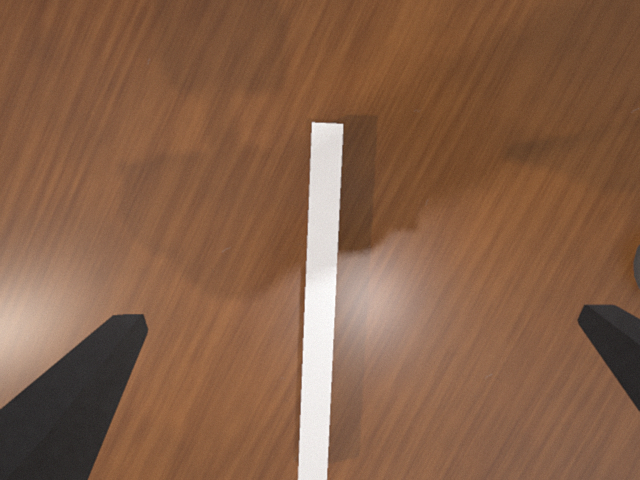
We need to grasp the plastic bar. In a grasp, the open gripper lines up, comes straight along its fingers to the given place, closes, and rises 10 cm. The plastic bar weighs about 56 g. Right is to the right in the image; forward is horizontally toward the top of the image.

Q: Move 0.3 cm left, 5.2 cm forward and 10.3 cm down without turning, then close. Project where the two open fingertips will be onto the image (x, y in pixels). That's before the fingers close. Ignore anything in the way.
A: (229, 156) and (433, 153)

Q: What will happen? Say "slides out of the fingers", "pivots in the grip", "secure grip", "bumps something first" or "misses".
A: misses
